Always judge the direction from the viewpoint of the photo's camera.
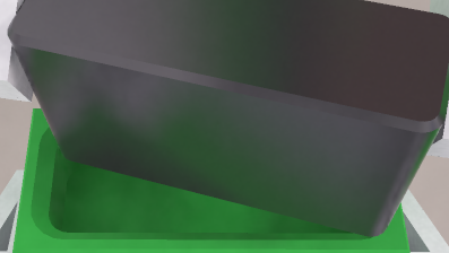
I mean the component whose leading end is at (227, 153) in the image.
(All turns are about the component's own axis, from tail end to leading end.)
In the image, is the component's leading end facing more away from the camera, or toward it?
Away
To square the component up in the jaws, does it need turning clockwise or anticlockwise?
Anticlockwise
